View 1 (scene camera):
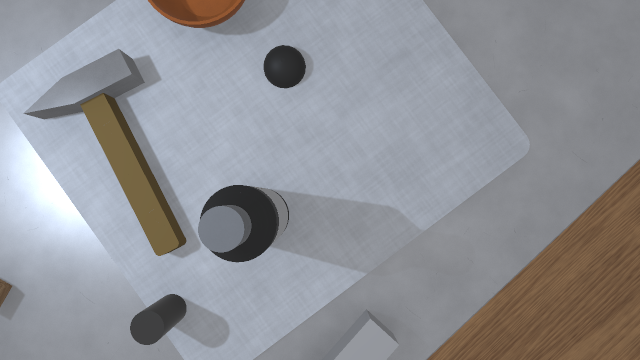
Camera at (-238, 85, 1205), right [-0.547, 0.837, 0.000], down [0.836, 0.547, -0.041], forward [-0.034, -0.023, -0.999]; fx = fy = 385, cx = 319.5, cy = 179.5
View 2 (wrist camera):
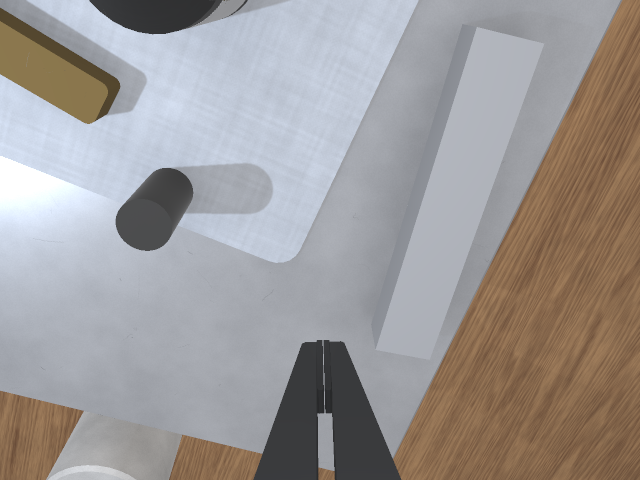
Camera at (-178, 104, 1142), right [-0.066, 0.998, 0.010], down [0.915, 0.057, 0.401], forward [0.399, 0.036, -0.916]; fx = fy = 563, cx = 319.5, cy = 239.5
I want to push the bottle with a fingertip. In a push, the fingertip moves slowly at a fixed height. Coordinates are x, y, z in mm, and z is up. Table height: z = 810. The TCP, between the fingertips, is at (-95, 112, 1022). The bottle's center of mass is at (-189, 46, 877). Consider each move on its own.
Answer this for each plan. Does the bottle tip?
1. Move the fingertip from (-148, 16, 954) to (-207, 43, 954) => Yes
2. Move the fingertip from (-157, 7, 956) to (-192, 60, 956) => Yes
